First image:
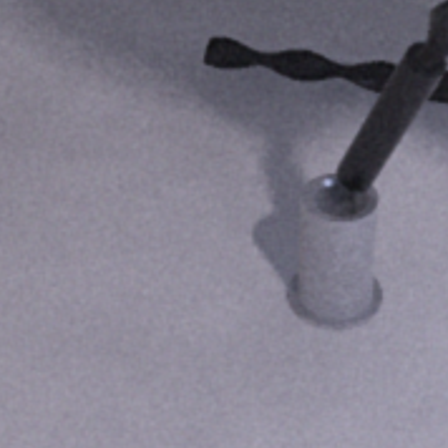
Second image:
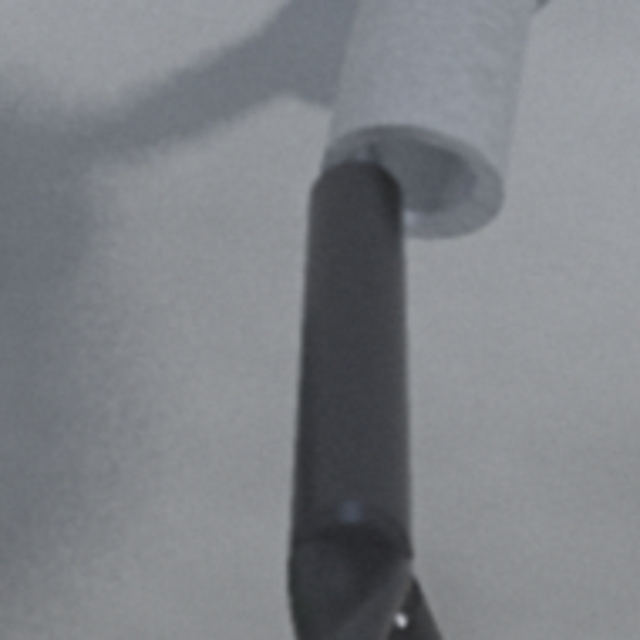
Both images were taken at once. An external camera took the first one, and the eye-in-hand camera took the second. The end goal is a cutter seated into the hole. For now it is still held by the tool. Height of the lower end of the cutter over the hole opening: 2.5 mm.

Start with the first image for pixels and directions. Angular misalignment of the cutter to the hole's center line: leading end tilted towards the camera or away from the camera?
Away

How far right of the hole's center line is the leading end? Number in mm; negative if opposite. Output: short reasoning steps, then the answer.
Leading end at [354, 176], hole at [339, 197]
Gap along the axis ≈ 2.5 mm
Pushed straight in, it lands at [353, 187]
Its miss has a component of 13.0 px right
Scale that way ≈ 5.32 px/mm
Offset = 13.0 / 5.32 = 2.4 mm
Answer: 2.4

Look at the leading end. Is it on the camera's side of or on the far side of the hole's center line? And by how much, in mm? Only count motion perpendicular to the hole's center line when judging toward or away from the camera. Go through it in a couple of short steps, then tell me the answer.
The first image: leading end at [354, 176], hole at [339, 197]
The second image: leading end at [356, 198], hole at [412, 183]
Let g be the gap along the axis, d the offset away from the first image's camera, and s the offset to the right in the first image
s ≈ 2.5 mm
In the first image it looks 3.9 mm out along the axis: 0.78 g + 0.63 d = 3.9
In the second image it looks -4.0 mm across the axis (right is positive): -0.82 d - 0.57 s = -4.0
Solving: g = 2.5 mm, d = 3.1 mm
Answer: 3.1 mm to the far side

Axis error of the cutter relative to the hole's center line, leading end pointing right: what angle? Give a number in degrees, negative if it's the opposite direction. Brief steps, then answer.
Leading end at [354, 176]
30 mm back along its center line: [406, 92]
If it were straight, that would be at [361, 45]
The difference has a component of 46.4 px right
At about 5.68 px/mm, that's 46.4 / 5.68 = 8.2 mm
Its tail end leans asin(8.2 / 30) = 16° that way, so its leading end points left
Answer: -16

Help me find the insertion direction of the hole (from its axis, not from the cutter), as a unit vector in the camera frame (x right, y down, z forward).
[0.00, 0.83, 0.56]

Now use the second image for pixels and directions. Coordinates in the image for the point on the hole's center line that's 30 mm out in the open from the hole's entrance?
[341, 542]

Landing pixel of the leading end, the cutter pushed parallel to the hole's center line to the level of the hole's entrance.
[362, 171]
